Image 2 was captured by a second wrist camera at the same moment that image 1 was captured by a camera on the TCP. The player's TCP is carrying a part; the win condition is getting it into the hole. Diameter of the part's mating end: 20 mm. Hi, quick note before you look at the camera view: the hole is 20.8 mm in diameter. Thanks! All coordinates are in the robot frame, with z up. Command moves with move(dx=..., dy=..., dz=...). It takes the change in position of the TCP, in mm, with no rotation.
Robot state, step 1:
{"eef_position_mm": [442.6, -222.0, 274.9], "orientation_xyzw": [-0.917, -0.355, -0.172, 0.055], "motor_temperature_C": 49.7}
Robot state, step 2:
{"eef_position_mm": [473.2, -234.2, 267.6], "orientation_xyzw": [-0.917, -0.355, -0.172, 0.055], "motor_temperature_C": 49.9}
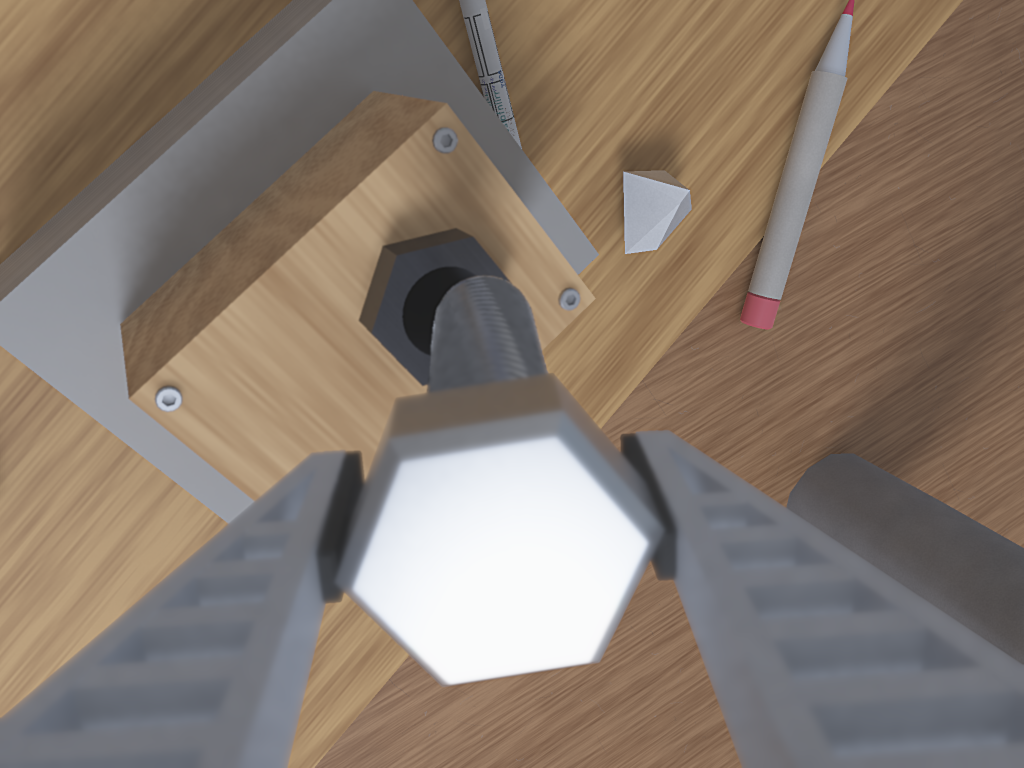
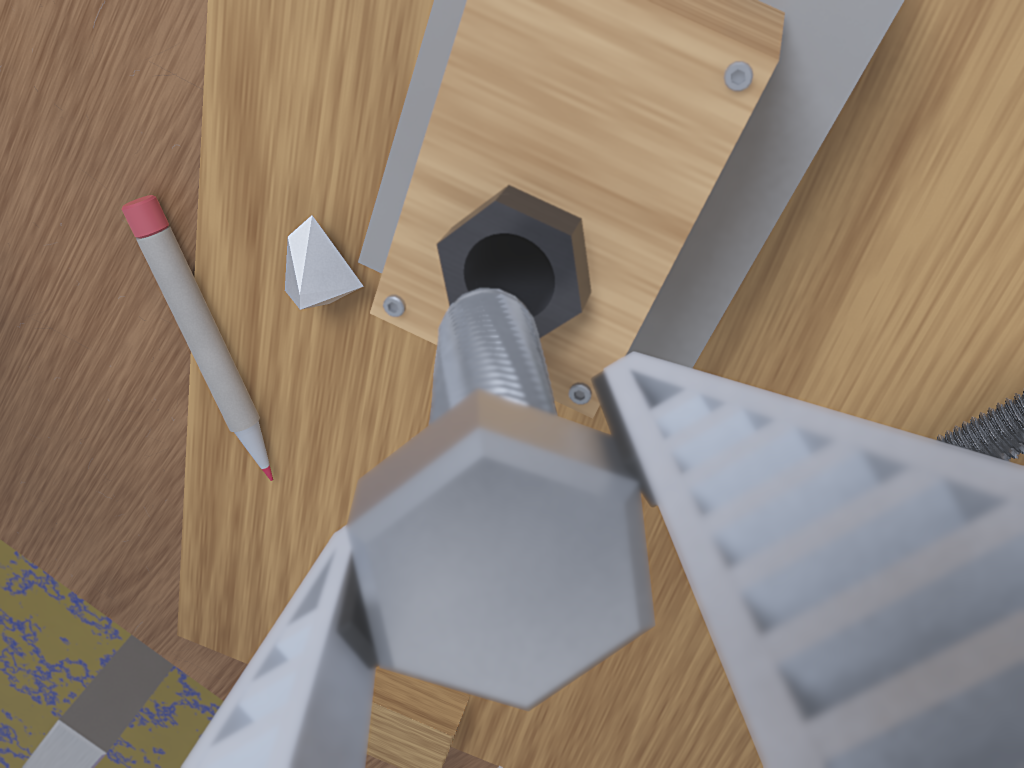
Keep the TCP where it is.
move(dx=0.0, dy=0.0, dz=0.0)
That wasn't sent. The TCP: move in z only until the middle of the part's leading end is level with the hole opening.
move(dx=0.0, dy=0.0, dz=-21.1)
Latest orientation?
[-0.917, -0.355, -0.172, 0.055]
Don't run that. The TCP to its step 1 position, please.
move(dx=-30.6, dy=12.2, dz=7.3)
